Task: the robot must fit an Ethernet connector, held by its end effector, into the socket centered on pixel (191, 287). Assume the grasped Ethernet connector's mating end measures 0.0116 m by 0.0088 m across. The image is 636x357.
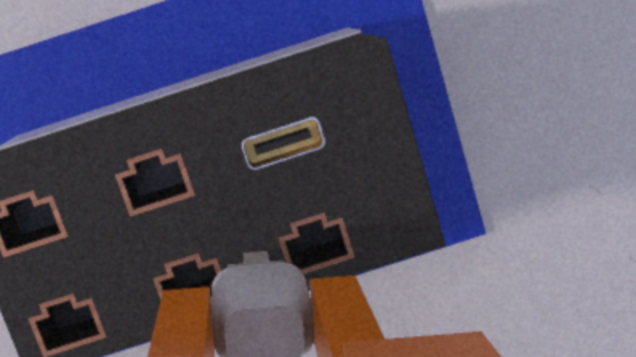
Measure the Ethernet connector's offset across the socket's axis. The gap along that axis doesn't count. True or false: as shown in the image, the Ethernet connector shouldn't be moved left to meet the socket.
False
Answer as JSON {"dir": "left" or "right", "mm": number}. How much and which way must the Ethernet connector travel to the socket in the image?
{"dir": "left", "mm": 13.7}
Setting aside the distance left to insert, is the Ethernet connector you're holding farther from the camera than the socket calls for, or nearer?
Nearer
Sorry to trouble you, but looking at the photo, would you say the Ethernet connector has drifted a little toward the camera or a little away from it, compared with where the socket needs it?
toward
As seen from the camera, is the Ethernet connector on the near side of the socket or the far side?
near
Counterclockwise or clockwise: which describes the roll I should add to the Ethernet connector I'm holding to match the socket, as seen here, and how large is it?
Counterclockwise, 14°.
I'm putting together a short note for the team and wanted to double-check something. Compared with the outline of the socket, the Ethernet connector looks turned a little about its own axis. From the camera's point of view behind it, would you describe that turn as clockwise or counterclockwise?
Clockwise
